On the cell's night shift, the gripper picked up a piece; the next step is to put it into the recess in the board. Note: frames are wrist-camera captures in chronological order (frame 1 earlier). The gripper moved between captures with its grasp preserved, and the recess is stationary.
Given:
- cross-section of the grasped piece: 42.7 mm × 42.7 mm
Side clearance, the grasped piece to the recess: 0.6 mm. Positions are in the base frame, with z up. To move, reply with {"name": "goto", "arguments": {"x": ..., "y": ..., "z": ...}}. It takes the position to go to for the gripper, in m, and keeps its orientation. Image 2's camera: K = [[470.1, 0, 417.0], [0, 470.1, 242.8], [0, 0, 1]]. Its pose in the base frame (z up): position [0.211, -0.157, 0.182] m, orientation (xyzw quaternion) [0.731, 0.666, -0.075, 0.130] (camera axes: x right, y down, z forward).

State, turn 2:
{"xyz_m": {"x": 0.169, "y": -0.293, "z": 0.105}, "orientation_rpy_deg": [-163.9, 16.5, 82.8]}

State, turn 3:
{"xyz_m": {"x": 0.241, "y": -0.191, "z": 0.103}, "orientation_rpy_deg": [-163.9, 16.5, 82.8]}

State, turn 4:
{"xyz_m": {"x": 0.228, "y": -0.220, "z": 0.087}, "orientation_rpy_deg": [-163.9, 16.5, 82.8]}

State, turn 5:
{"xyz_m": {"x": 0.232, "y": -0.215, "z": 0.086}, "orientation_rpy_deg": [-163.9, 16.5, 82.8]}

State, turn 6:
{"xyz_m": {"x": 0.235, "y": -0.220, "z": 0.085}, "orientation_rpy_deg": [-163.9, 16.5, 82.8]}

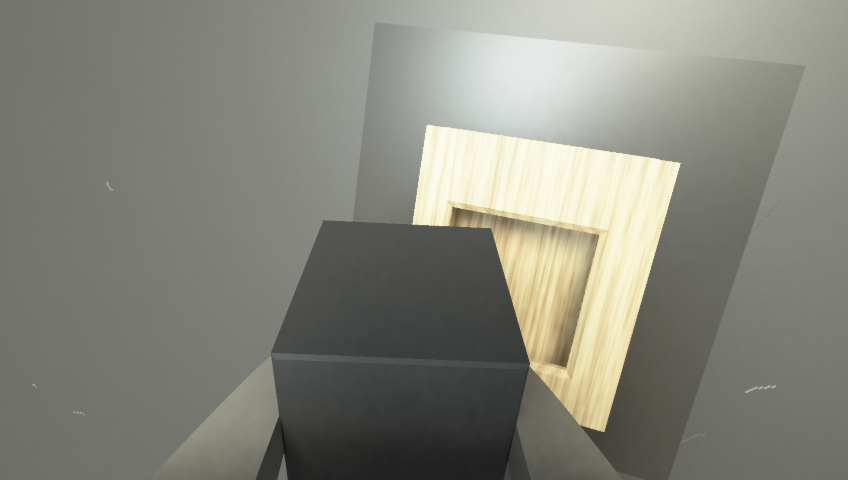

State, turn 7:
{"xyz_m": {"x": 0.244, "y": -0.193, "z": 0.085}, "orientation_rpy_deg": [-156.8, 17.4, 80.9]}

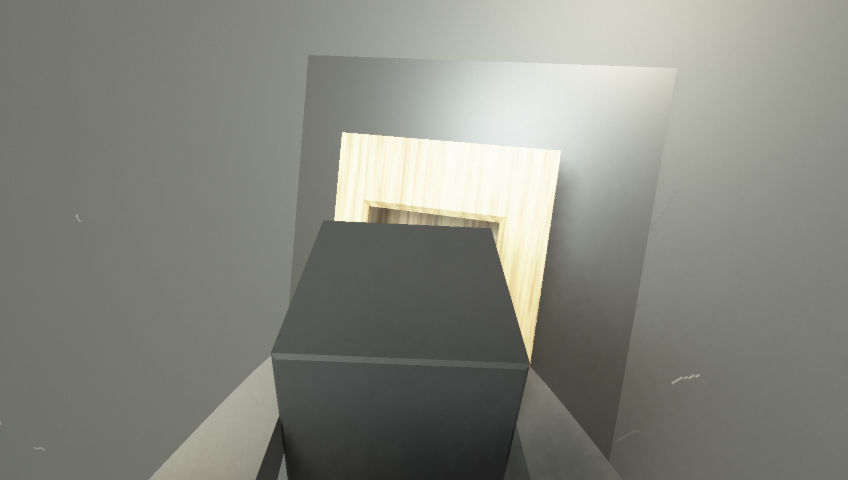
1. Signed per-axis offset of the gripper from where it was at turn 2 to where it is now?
{"x": 0.075, "y": 0.100, "z": -0.020}
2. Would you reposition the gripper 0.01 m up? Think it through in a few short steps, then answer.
Now at {"x": 0.244, "y": -0.193, "z": 0.085}
Move by {"x": 0.000, "y": 0.000, "z": 0.010}
x: 0.244 + 0.000 = 0.244
y: -0.193 + 0.000 = -0.193
z: 0.085 + 0.010 = 0.095
So: {"name": "goto", "arguments": {"x": 0.244, "y": -0.193, "z": 0.095}}
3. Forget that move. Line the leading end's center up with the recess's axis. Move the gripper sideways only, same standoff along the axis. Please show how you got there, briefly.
Now at {"x": 0.244, "y": -0.193, "z": 0.085}
Move by {"x": 0.001, "y": -0.001, "z": 0.000}
x: 0.244 + 0.001 = 0.245
y: -0.193 - 0.001 = -0.194
z: 0.085 + 0.000 = 0.085
So: {"name": "goto", "arguments": {"x": 0.245, "y": -0.194, "z": 0.085}}
